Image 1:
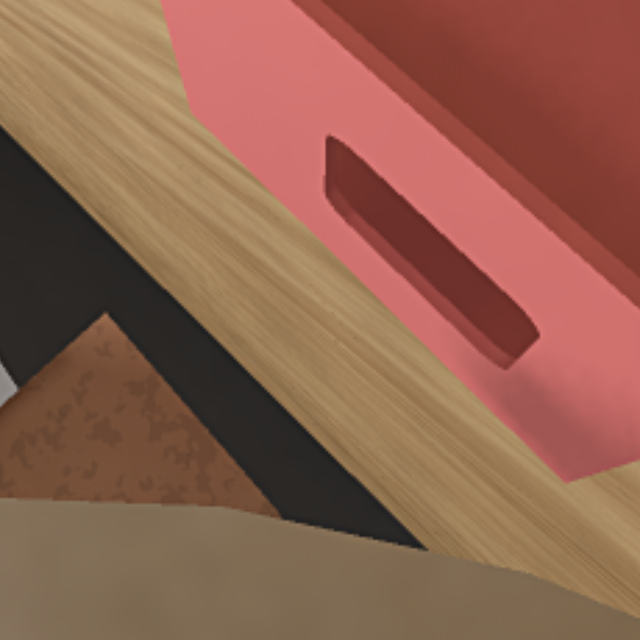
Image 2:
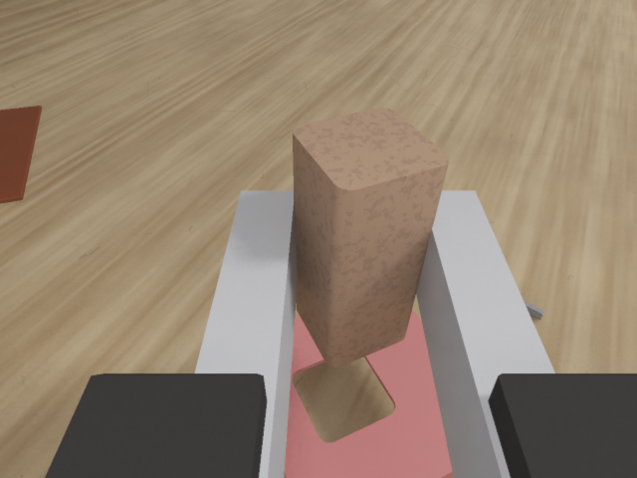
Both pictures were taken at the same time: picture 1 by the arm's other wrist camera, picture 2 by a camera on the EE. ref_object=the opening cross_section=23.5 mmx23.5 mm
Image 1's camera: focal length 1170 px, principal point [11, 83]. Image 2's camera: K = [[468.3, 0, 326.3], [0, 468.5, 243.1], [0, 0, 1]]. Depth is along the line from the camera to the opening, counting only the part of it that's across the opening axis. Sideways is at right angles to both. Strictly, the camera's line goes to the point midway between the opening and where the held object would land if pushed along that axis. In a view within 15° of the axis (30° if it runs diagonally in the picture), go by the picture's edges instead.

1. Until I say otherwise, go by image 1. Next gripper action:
Shift the gripped square piece 2.6 mm toward the bottom of the picture and 5.8 mm nearer to the camera. Then guide it straight in.
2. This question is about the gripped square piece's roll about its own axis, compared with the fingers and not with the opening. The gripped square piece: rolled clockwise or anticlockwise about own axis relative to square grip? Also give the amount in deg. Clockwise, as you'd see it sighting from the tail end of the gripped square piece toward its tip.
Anticlockwise, 26 deg
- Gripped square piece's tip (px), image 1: [196, 418]
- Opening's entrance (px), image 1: [419, 256]
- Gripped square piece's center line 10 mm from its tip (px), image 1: [117, 489]
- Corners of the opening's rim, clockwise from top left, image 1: [326, 125], [546, 330], [502, 374], [324, 201]
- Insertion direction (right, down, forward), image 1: [0.76, -0.65, 0.07]
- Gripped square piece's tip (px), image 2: [349, 319]
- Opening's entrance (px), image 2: [342, 391]
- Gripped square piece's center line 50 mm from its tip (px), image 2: [367, 152]
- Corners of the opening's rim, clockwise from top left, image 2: [288, 373], [358, 345], [400, 410], [323, 447]
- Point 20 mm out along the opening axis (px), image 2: [347, 351]
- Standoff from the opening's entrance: 24.8 mm
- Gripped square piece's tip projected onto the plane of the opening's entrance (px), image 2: [344, 372]
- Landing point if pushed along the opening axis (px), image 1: [388, 244]
